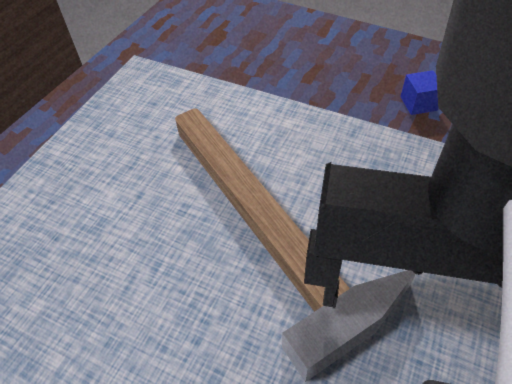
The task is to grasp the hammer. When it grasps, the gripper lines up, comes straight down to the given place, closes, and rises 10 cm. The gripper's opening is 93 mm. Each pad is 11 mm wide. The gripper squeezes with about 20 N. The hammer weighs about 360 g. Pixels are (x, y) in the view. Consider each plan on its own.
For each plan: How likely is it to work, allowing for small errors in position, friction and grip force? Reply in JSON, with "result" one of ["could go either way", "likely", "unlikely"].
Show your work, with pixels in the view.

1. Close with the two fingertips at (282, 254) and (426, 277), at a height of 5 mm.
Way in: a finger hits the hammer at (282, 238).
Answer: {"result": "unlikely"}

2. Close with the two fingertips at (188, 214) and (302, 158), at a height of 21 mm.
Way in: clear.
Between the pads: nothing. They close 3 mm short of it.
Answer: {"result": "unlikely"}
